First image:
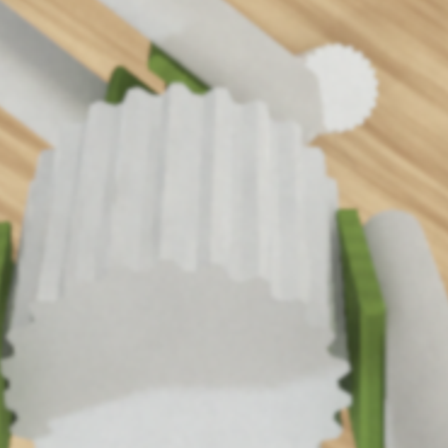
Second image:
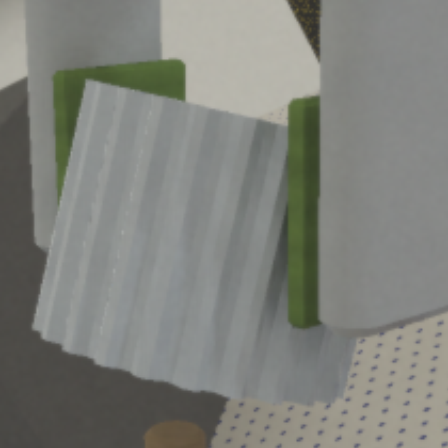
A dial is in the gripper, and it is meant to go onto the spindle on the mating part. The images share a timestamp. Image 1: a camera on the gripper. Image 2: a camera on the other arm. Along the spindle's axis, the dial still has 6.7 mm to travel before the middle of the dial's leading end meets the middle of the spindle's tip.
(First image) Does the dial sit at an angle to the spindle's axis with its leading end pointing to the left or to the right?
Right
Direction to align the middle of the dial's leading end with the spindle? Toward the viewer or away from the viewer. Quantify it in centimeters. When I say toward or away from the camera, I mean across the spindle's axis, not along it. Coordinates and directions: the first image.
0.06 cm toward
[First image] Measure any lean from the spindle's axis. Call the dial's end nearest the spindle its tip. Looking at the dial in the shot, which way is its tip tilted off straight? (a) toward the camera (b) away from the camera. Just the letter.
a
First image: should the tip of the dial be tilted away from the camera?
yes
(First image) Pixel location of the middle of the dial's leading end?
(183,208)
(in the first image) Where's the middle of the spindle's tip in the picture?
(196,170)
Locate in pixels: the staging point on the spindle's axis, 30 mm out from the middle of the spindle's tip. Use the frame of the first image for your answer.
(208,342)
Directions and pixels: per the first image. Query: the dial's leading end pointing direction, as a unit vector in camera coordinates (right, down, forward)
[0.03, -0.53, 0.85]
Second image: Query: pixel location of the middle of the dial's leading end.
(188,357)
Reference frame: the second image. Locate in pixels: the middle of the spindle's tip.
(174,429)
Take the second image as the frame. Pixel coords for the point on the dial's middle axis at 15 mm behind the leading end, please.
(228,184)
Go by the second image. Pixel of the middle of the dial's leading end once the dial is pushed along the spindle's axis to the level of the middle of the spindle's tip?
(190,431)
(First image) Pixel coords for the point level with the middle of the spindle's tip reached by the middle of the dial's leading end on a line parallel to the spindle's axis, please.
(181,176)
